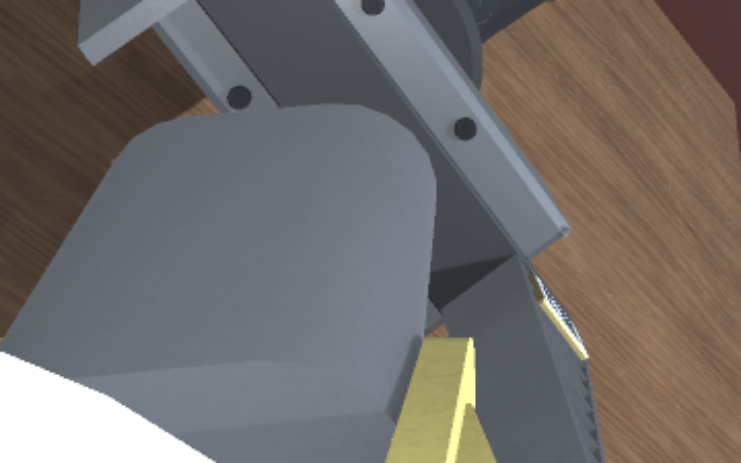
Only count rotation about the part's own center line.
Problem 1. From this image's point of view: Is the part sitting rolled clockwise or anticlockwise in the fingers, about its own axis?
anticlockwise
